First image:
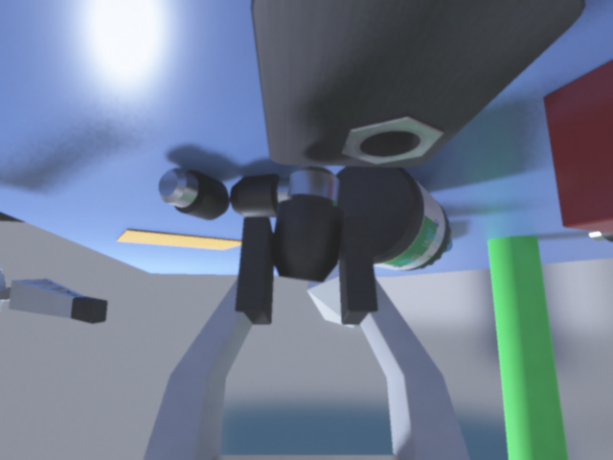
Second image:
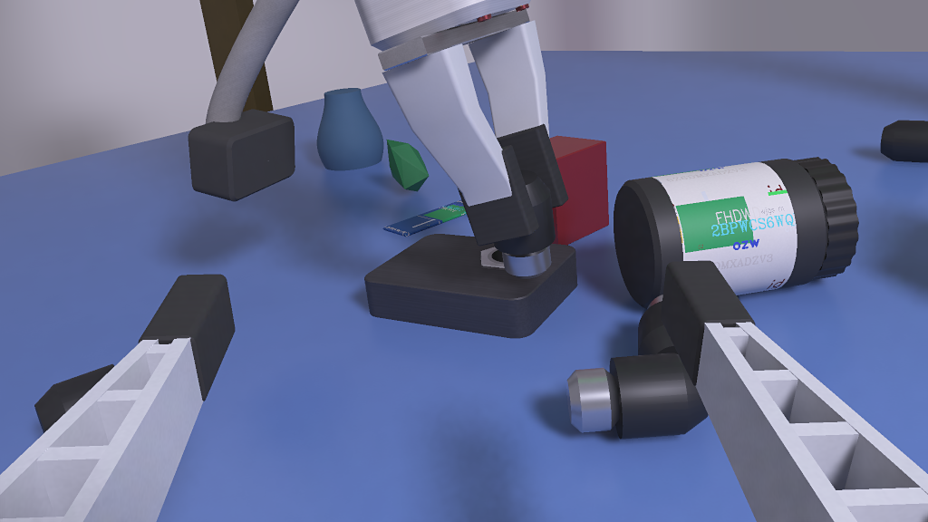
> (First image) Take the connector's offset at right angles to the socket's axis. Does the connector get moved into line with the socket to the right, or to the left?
right

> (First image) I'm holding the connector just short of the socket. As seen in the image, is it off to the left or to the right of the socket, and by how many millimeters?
To the left, 25.3 mm

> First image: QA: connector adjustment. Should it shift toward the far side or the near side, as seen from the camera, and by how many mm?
Near side, 12.6 mm

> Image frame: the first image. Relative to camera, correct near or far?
Near

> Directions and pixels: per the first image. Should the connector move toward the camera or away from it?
toward

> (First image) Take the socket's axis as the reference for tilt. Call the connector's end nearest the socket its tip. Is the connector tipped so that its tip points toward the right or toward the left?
Its tip points toward the right.

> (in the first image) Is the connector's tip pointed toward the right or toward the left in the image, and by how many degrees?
Toward the right, 8°
